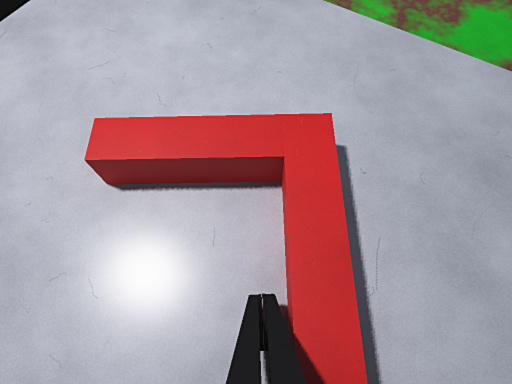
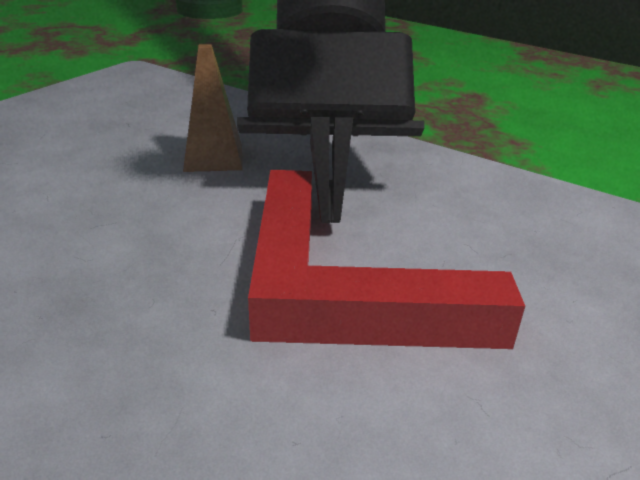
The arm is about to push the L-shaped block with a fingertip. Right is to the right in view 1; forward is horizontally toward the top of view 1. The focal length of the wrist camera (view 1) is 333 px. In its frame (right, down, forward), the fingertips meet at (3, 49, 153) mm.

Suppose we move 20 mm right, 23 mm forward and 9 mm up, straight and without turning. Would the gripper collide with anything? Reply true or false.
true

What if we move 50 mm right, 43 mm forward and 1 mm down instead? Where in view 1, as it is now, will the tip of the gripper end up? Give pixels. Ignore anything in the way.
(358, 210)

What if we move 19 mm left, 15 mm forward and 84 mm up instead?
(182, 188)

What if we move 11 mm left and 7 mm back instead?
(238, 314)

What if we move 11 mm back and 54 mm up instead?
(261, 308)
